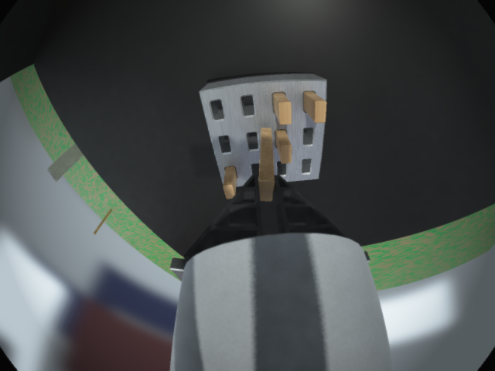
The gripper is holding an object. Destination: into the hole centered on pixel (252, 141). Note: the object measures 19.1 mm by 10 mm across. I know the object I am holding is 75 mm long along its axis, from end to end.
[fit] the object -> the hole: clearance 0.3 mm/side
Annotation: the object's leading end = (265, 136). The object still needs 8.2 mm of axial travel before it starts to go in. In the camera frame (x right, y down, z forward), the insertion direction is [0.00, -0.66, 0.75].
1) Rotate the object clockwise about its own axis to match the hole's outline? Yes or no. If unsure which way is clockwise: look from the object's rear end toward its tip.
no

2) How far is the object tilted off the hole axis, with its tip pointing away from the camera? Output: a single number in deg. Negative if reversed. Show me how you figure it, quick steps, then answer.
If it were straight, the object would be seen about 26° from end-on
It's seen about 28° from end-on
Its rear end leans 28 - 26 = 2° further from the camera, so its tip points nearer to the camera
=> -2

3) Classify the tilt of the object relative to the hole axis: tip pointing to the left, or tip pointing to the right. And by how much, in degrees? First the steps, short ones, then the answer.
Tip at (265, 136)
50 mm back along its center line: (266, 167)
If it were straight, that would be at (271, 165)
The difference has a component of 5.5 px to the left
At about 1.34 px/mm, that's 5.5 / 1.34 = 4.1 mm
Its rear end leans asin(4.1 / 50) = 5° that way, so its tip points to the right
=> 5° right

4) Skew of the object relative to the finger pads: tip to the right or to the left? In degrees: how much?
4° right

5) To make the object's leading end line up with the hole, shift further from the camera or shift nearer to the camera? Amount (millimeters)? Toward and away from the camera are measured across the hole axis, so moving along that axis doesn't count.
8.5 mm further

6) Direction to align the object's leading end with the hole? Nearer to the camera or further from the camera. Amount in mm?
8.5 mm further
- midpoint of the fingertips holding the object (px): (265, 179)
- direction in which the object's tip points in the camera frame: [0.08, -0.68, 0.72]
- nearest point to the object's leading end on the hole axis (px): (252, 145)
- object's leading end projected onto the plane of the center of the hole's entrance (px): (265, 132)
